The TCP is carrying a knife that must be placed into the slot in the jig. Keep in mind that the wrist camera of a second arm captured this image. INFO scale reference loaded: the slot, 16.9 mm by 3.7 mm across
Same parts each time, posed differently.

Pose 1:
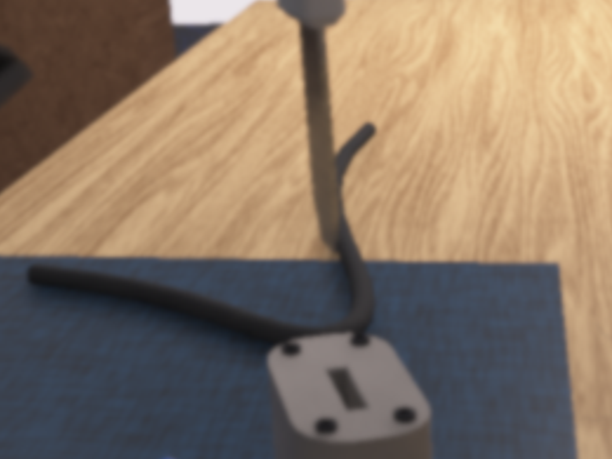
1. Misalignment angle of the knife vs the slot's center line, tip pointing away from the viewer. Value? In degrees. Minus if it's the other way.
-2.0
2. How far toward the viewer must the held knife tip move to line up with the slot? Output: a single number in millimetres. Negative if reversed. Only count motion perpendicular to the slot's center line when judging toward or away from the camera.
1.9

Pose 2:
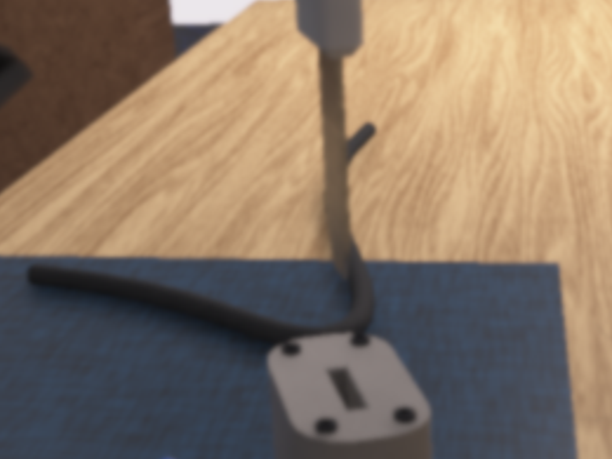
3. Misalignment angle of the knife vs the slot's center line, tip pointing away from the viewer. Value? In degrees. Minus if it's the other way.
0.0
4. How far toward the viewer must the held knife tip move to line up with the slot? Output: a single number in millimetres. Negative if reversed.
0.0

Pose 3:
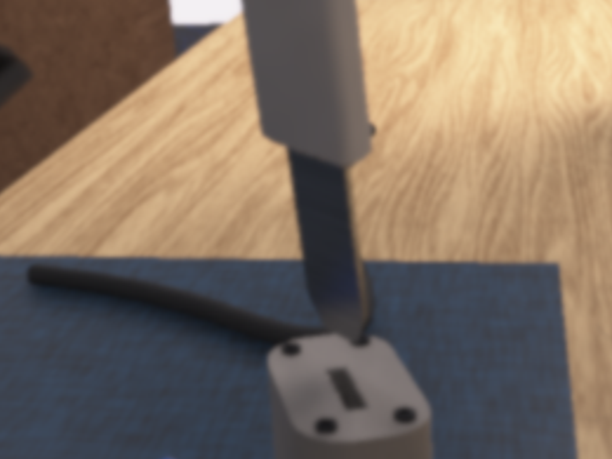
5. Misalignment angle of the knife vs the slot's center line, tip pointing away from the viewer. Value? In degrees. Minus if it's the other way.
13.4
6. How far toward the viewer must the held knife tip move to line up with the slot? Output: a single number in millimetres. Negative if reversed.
10.6

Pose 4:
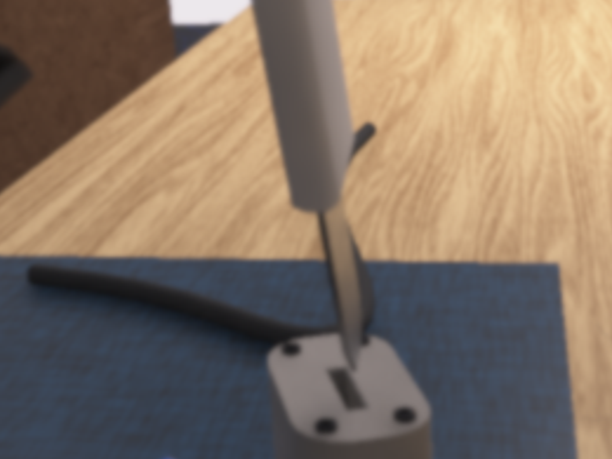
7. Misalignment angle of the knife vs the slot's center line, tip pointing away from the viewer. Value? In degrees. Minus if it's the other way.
19.1
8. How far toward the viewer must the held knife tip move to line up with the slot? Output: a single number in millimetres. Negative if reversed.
-0.4

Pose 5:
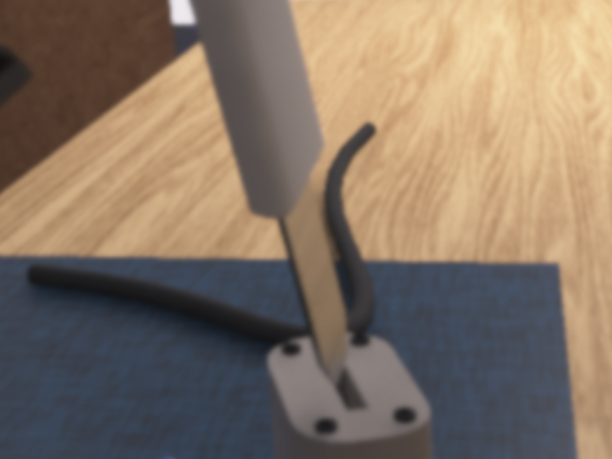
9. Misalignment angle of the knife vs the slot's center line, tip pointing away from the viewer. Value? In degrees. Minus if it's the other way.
15.3
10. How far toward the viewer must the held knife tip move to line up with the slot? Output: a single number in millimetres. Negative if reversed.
-2.9

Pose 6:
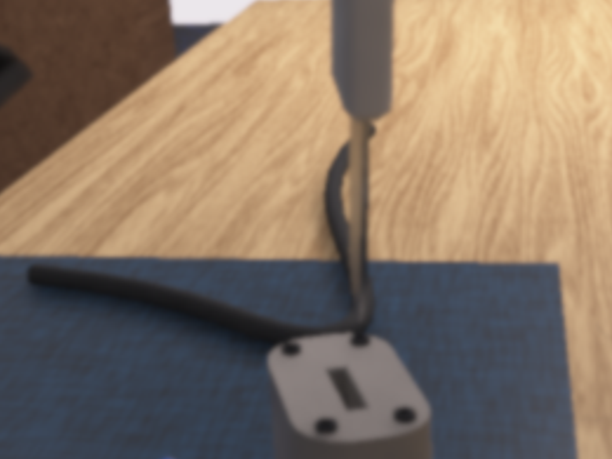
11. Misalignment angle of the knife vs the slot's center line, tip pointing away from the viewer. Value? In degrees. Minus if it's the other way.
8.7
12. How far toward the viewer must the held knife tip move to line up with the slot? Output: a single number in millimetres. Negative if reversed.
-0.2

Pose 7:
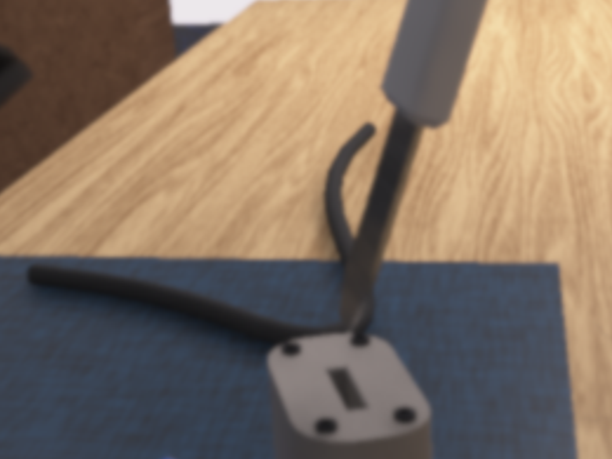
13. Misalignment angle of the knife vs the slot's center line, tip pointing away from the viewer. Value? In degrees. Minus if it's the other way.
-3.6
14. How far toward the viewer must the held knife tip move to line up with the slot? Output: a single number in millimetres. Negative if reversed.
3.2
